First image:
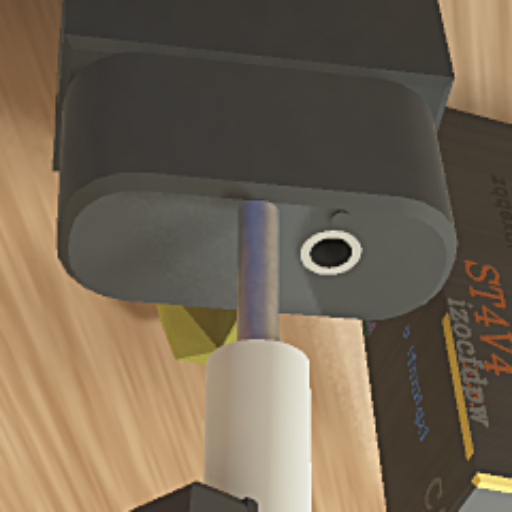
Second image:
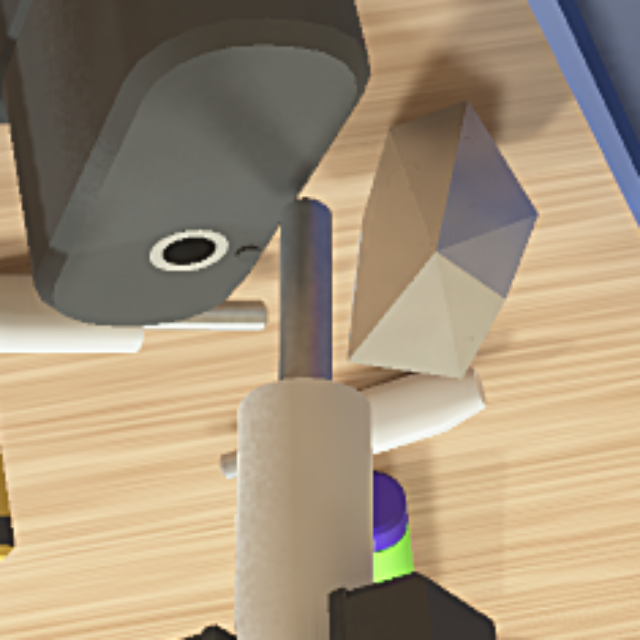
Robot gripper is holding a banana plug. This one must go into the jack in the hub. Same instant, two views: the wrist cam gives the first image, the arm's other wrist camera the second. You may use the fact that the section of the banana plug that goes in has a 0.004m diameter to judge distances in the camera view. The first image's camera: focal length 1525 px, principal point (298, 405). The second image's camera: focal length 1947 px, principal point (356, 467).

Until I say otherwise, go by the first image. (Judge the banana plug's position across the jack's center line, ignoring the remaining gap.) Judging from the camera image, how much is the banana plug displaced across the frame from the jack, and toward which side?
7 mm toward the left
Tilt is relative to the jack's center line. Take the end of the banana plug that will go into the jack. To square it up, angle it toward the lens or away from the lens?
Away from the lens
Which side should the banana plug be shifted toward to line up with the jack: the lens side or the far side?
the far side
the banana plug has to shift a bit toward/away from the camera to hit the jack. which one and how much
away, 9 mm
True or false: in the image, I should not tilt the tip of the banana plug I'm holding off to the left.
False
